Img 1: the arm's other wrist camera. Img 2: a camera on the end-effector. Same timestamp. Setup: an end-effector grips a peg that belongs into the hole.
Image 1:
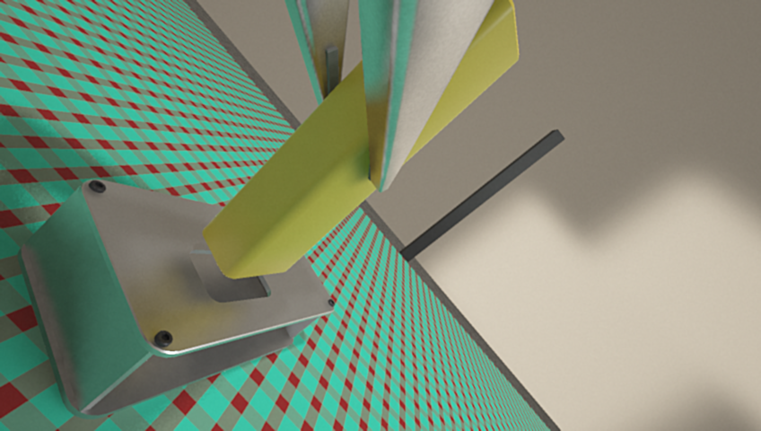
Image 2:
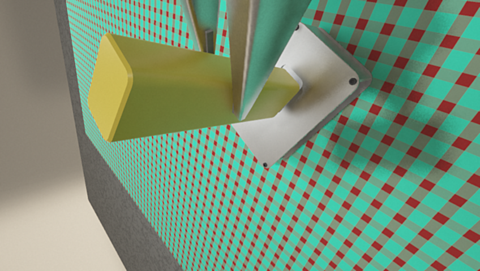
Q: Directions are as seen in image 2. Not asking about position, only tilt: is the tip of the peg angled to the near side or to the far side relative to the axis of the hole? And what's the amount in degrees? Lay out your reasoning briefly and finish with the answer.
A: If it were straight, the peg would be seen about 34° from end-on
It's seen about 29° from end-on
Its back end leans 34 - 29 = 5° to the near side, so its tip points to the far side
Final answer: 5° to the far side
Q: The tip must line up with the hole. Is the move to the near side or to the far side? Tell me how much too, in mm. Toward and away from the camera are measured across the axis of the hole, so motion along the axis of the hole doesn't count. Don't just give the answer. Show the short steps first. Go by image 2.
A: Image 2: tip at (277, 93), hole at (280, 89)
Image 1: tip at (246, 252), hole at (234, 274)
Let g be the gap along the axis, d the offset away from image 2's camera, and s the offset downward in image 2
s ≈ 3.2 mm
In image 2 it looks 3.8 mm out along the axis: 0.54 g + 0.84 d - 0.01 s = 3.8
In image 1 it looks 10.4 mm out along the axis: 0.85 g + 0.23 d + 0.48 s = 10.4
Solving: g = 11.1 mm, d = -2.6 mm
Final answer: 2.6 mm to the far side
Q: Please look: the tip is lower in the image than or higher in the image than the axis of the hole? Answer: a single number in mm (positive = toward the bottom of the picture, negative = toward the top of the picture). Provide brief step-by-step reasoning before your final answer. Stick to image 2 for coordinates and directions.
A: Tip at (277, 93), hole at (280, 89)
Gap along the axis ≈ 11.3 mm
Pushed straight in, it lands at (283, 92)
Its miss has a component of 3.5 px toward the bottom of the picture
Scale that way ≈ 1.09 px/mm
Offset = 3.5 / 1.09 = 3.2 mm
Final answer: 3.2
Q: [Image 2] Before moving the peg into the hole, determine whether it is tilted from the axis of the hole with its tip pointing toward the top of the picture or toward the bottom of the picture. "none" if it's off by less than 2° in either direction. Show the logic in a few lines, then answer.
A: Tip at (277, 93)
50 mm back along its center line: (242, 93)
If it were straight, that would be at (238, 100)
The difference has a component of 6.2 px toward the top of the picture
At about 1.4 px/mm, that's 6.2 / 1.4 = 4.4 mm
Its back end leans asin(4.4 / 50) = 5° that way, so its tip points toward the bottom of the picture
Final answer: down
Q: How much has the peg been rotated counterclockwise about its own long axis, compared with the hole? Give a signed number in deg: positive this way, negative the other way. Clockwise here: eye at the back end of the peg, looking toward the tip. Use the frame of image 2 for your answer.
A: 0
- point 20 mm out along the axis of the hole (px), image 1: (264, 248)
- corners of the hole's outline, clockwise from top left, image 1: (185, 249), (249, 252), (274, 296), (213, 304)
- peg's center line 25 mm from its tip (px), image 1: (281, 218)
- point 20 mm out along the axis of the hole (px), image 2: (268, 91)
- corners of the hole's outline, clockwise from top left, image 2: (284, 62), (304, 83), (277, 114), (260, 94)
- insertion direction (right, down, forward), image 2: [0.68, -0.23, 0.70]
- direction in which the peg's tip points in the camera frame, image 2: [0.62, -0.14, 0.77]
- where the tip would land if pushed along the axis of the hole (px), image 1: (229, 267)
